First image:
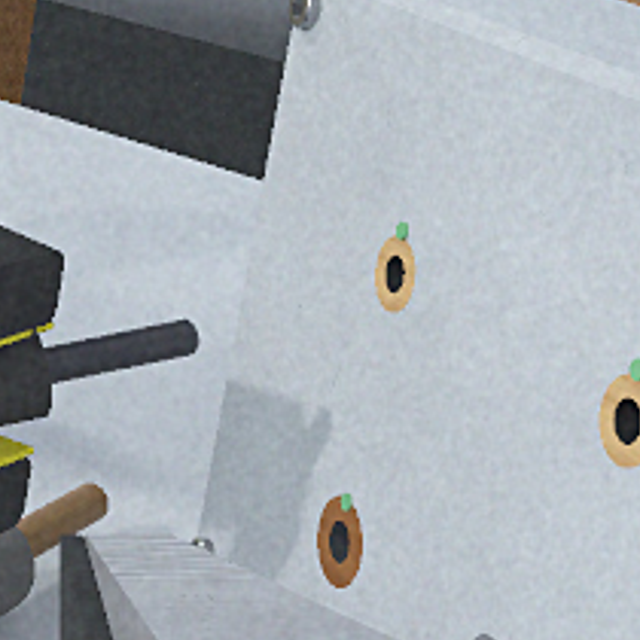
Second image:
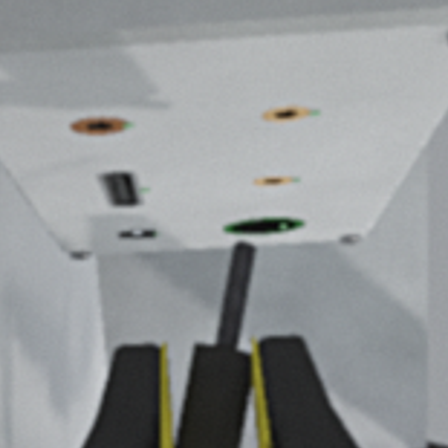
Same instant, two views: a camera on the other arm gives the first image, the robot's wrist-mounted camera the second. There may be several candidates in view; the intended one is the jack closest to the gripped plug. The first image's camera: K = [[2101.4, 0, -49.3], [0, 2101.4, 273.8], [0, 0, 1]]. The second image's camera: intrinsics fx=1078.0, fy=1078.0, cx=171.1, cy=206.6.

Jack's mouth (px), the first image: x=395, y=274
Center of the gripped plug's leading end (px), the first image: x=194, y=335
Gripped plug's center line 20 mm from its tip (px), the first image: x=17, y=372
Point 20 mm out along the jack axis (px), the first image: x=228, y=264
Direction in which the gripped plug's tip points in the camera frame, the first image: [0.96, -0.18, 0.22]
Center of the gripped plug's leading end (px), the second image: x=245, y=242
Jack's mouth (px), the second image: x=286, y=114
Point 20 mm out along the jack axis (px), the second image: x=295, y=228
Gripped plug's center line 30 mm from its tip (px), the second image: x=211, y=424
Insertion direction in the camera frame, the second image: [-0.05, -0.97, 0.24]
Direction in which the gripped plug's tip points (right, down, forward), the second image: [0.20, -0.95, 0.23]
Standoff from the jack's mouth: 22 mm
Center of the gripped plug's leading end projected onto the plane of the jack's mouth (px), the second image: x=236, y=115
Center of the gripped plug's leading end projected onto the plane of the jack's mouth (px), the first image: x=376, y=344
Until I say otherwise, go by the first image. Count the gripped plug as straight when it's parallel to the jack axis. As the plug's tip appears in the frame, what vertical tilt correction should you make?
Tip tilted down
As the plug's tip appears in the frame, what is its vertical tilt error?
Tip tilted up
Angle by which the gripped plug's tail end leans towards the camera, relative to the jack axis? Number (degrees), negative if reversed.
-5
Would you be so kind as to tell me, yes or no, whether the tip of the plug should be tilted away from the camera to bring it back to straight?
Yes
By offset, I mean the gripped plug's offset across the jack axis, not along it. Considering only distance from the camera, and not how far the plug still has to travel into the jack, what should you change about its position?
Move it closer to the camera
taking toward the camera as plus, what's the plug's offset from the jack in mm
-3 mm
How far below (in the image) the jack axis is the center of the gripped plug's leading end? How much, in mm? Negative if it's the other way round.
+8
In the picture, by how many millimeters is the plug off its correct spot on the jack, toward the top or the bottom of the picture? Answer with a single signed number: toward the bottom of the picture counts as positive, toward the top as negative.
+8 mm
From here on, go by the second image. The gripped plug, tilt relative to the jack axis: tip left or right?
Right
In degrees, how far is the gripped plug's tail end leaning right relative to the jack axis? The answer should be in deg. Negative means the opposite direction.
-14
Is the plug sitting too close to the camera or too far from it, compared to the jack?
Too close
